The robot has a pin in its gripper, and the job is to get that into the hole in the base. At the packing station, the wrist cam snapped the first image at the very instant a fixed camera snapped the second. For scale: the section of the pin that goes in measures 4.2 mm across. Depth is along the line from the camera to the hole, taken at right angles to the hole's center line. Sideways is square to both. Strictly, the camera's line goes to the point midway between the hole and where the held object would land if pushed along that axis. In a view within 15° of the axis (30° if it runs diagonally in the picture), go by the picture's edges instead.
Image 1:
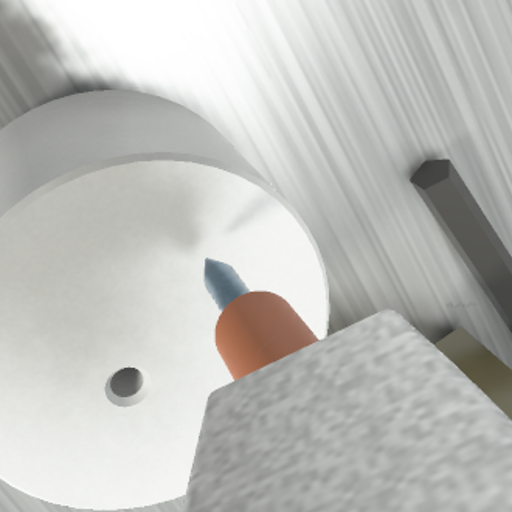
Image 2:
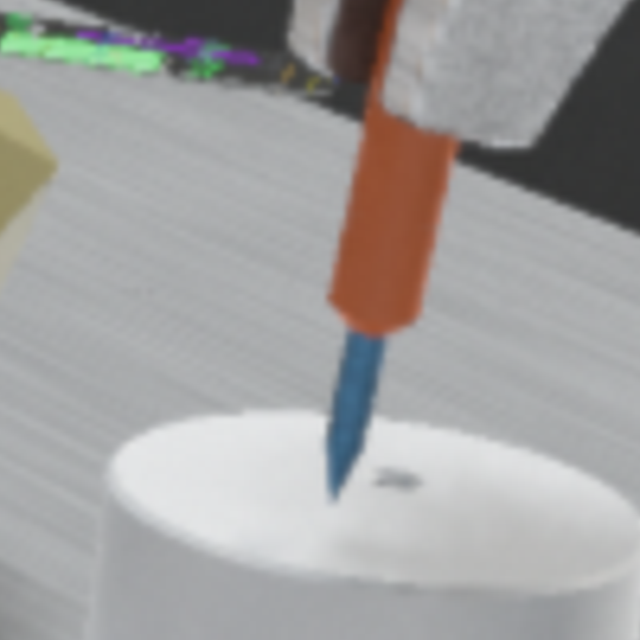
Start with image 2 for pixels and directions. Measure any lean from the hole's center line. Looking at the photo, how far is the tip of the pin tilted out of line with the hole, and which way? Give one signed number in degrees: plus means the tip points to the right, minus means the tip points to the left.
-4°
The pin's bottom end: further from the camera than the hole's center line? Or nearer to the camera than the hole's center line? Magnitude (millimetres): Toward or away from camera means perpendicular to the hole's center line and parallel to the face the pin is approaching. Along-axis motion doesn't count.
21.5 mm nearer
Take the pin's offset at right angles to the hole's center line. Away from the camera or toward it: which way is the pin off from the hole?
toward
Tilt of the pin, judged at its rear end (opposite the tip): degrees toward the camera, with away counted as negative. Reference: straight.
6°
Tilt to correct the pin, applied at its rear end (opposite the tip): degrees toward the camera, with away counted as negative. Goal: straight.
-6°
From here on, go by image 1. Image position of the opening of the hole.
[128, 386]
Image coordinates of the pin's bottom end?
[207, 260]
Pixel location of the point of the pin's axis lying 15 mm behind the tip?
[240, 308]
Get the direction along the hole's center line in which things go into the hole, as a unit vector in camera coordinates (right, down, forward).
[-0.22, -0.27, 0.94]
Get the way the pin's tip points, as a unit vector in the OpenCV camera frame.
[-0.17, -0.16, 0.97]
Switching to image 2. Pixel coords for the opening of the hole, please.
[392, 478]
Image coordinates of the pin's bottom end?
[332, 503]
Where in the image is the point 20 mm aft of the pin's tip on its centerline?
[372, 314]
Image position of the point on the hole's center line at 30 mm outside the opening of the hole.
[431, 194]
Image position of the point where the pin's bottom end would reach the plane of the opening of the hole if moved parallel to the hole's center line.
[327, 534]
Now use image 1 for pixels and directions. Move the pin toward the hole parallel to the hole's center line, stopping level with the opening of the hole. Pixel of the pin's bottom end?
[200, 249]
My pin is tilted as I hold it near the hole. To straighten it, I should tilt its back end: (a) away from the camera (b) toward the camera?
a
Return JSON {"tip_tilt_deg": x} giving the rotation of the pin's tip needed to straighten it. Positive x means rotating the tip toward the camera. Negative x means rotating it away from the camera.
{"tip_tilt_deg": 7}
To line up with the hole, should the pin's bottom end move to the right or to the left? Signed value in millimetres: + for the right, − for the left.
-16.8
